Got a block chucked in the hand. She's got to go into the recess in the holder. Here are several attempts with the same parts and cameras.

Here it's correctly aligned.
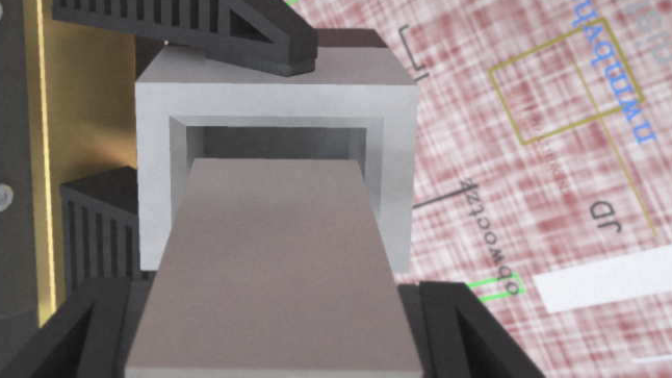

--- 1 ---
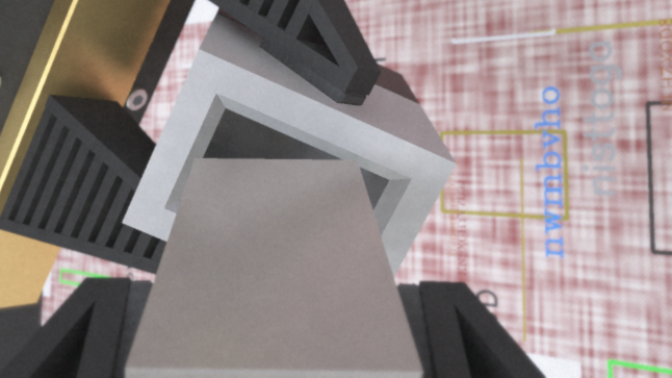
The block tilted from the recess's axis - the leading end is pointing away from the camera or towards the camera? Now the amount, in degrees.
2° away
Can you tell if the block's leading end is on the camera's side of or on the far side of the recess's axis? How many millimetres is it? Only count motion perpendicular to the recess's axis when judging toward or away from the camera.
1.8 mm to the camera's side
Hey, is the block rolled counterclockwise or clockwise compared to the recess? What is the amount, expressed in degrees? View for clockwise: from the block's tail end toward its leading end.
24° counterclockwise
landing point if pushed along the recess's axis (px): [275, 181]
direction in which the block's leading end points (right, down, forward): [0.01, -0.22, 0.98]

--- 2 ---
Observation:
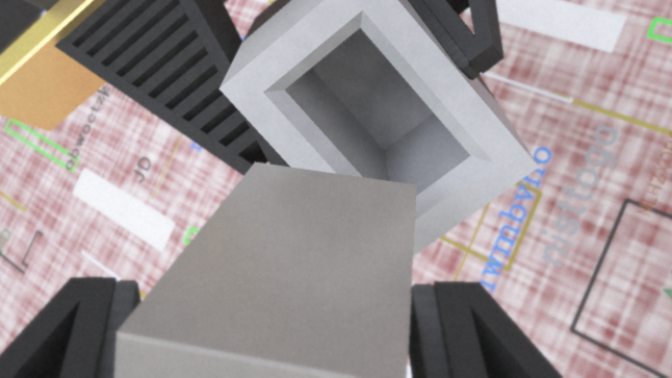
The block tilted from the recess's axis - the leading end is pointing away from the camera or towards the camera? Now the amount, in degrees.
7° away
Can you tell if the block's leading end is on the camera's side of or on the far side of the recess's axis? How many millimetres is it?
6.3 mm to the far side
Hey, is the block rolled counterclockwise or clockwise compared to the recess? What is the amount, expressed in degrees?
44° counterclockwise
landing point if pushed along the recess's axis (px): [331, 171]
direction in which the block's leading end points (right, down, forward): [0.20, -0.16, 0.97]

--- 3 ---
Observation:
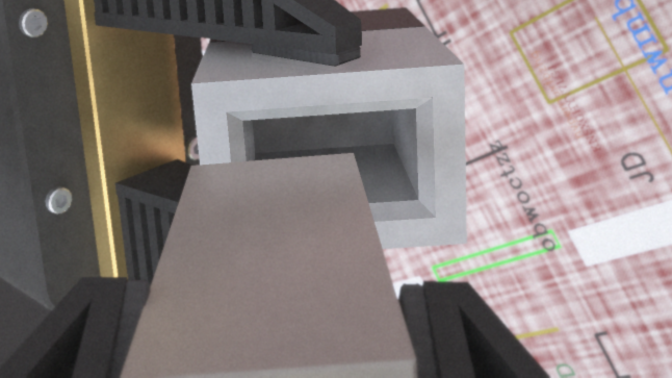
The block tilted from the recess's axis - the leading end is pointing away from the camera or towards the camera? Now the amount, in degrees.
2° away
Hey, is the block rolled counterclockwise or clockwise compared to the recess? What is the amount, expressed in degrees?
1° counterclockwise
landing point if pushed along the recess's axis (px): [275, 166]
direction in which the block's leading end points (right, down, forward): [0.01, -0.22, 0.98]
